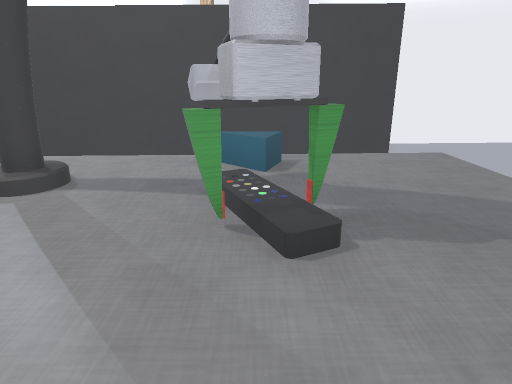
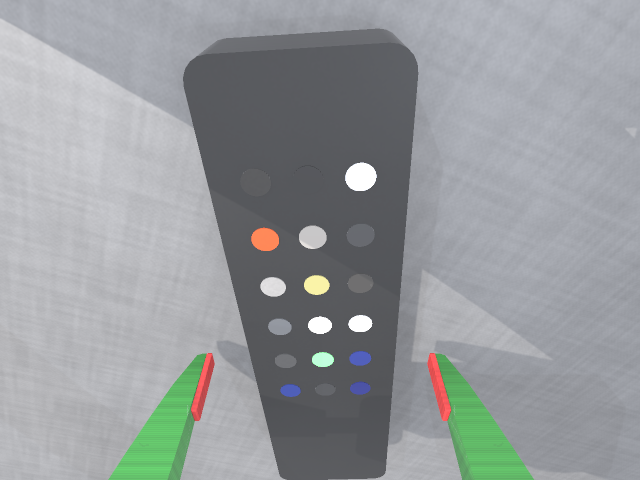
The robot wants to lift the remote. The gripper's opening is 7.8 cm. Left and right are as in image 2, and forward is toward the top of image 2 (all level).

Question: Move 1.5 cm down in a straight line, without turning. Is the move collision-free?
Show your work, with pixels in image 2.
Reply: Path of the gripper's tip: [320, 357] to [320, 326]
Height above the table: 0.7 cm to -0.8 cm
After 0.8 cm, a finger hits the table at [428, 335].
Answer: No.
